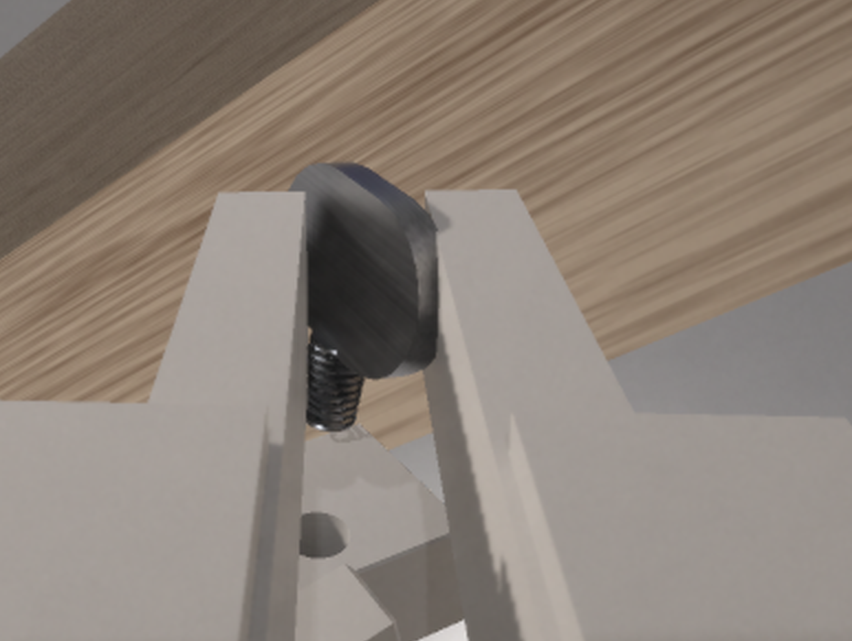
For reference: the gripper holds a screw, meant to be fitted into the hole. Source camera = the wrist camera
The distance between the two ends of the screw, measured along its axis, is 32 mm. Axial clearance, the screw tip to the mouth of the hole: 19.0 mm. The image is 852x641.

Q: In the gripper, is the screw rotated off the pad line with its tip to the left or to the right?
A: left

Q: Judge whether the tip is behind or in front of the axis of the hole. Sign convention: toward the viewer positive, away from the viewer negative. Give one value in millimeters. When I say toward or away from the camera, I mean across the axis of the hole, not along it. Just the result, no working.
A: 0.1

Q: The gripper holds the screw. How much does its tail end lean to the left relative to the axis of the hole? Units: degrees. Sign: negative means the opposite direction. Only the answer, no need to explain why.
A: -11

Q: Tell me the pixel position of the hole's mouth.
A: [317, 534]

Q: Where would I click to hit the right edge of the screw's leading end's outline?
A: [354, 419]

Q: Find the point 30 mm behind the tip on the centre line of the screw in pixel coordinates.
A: [371, 200]

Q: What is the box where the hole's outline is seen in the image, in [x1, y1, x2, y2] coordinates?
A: [284, 512, 350, 558]

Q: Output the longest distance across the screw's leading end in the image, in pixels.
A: 60 px

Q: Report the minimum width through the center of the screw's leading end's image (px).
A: 34 px

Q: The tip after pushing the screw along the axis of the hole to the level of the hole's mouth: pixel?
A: [327, 535]
